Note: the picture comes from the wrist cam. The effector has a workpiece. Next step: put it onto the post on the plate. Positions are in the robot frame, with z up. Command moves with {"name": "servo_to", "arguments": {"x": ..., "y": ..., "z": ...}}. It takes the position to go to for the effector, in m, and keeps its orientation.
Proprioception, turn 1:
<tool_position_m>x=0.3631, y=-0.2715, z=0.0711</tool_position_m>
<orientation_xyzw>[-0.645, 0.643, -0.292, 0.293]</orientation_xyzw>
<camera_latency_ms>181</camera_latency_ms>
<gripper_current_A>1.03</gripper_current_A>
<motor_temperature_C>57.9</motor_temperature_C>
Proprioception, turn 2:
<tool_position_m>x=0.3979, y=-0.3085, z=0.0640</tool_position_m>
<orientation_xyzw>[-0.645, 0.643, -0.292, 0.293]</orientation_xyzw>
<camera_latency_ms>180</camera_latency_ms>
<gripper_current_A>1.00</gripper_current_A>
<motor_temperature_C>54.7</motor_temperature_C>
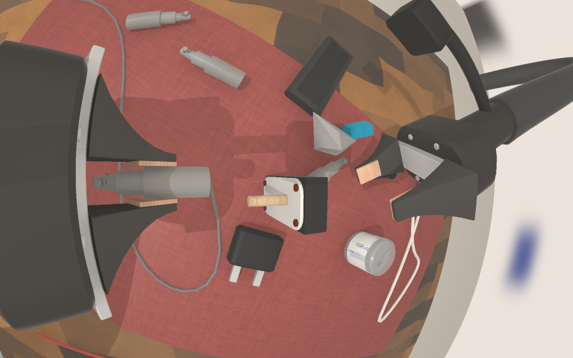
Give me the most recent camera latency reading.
180 ms

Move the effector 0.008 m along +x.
{"name": "servo_to", "arguments": {"x": 0.4059, "y": -0.3085, "z": 0.0640}}

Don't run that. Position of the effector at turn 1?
x=0.3631, y=-0.2715, z=0.0711
